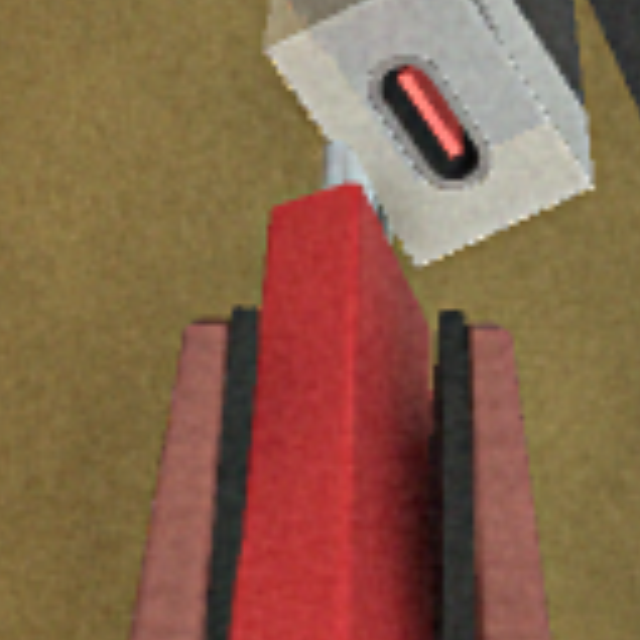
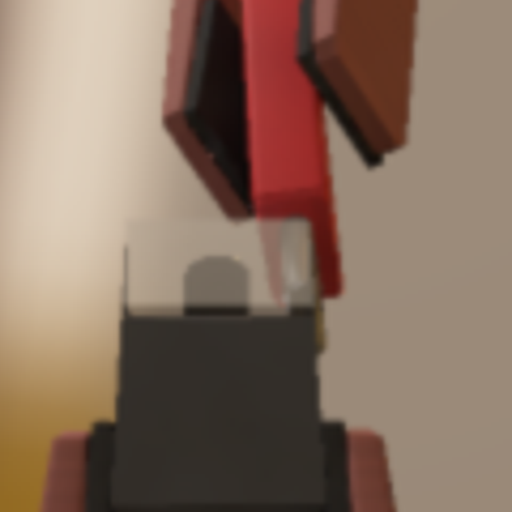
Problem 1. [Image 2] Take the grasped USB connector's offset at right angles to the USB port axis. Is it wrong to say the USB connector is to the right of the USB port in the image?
No
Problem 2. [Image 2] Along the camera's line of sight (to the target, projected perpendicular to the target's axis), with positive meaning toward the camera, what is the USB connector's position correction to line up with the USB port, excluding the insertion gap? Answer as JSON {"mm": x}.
{"mm": 2}
